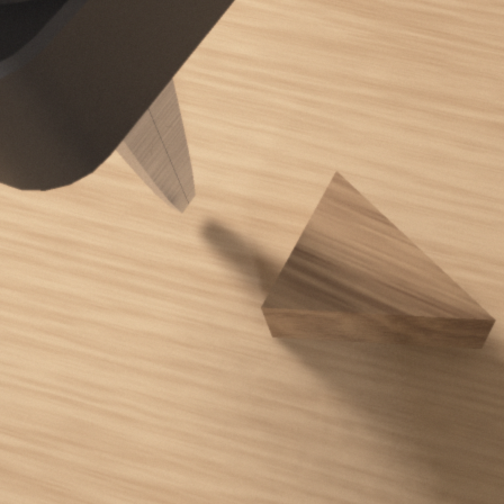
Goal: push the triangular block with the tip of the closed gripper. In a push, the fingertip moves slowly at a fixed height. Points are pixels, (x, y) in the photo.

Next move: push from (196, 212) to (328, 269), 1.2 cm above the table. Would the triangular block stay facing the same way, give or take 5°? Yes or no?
Yes
